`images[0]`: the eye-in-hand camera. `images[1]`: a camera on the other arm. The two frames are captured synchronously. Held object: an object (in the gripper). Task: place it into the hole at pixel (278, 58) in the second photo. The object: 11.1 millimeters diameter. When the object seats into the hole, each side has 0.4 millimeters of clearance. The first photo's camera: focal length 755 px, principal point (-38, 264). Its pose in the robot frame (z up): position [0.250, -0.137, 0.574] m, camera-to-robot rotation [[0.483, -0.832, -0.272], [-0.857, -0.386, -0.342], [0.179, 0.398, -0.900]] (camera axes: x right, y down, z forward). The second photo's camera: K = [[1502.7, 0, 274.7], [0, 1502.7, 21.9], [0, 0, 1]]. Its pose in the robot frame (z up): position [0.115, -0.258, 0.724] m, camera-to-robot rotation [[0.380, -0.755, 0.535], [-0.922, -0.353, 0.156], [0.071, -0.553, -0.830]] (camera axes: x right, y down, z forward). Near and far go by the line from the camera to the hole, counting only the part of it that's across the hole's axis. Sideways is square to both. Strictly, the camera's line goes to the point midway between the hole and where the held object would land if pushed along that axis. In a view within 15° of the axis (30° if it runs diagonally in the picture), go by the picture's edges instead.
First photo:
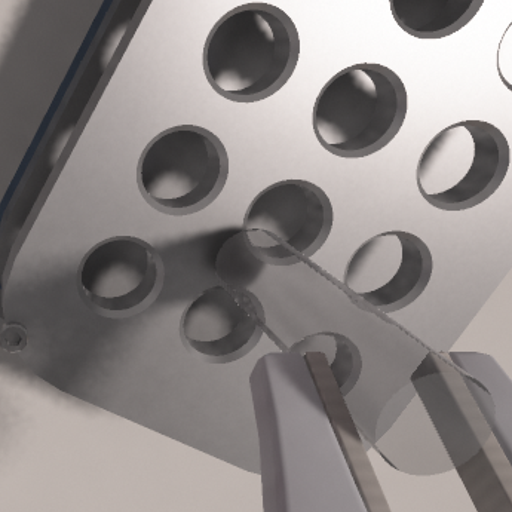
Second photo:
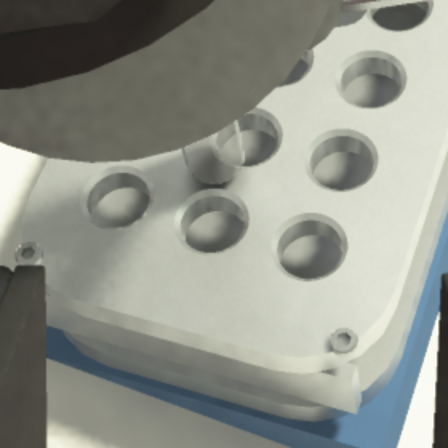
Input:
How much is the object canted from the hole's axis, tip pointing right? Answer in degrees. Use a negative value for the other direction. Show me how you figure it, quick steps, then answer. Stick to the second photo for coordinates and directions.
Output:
Tip at (215, 160)
10 mm back along its center line: (208, 131)
If it were straight, that would be at (208, 131)
The difference has a component of 0.0 px left
At about 5.57 px/mm, that's 0.0 / 5.57 = 0.0 mm
Its back end leans asin(0.0 / 10) = 0° that way
So: 0
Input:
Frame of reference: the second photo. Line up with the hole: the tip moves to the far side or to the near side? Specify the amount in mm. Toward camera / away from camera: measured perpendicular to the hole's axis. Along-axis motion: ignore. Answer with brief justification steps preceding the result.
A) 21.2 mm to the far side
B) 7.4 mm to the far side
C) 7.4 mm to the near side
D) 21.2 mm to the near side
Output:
The second photo: tip at (215, 160), hole at (278, 58)
The first photo: tip at (248, 261), hole at (359, 111)
Let g be the gap along the axis, d the offset away from the second photo's camera, and s the offset to the right in the second photo
s ≈ -15.8 mm
In the second photo it looks -16.5 mm out along the axis: 0.59 g + 0.81 d + 0.04 s = -16.5
In the first photo it looks 25.2 mm across the axis (down is positive): -0.95 d - 0.32 s = 25.2
Solving: g = 2.2 mm, d = -21.2 mm
So: A
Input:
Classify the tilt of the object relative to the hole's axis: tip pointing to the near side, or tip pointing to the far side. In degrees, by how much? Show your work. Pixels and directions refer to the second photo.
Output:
If it were straight, the object would be seen about 33° from end-on
It's seen about 33° from end-on
Its back end leans 33 - 33 = 0°
So: 0°
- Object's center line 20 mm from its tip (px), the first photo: (306, 312)
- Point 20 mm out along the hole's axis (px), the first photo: (443, 134)
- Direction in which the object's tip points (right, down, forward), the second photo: [0.11, 0.60, 0.79]
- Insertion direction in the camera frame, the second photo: [0.11, 0.60, 0.79]
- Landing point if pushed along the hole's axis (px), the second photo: (217, 166)
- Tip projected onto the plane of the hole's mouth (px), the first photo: (244, 257)
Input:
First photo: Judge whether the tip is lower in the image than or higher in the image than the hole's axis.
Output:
Lower
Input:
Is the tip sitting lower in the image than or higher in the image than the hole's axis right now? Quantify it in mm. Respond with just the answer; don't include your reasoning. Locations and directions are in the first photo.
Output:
Lower, 26.3 mm
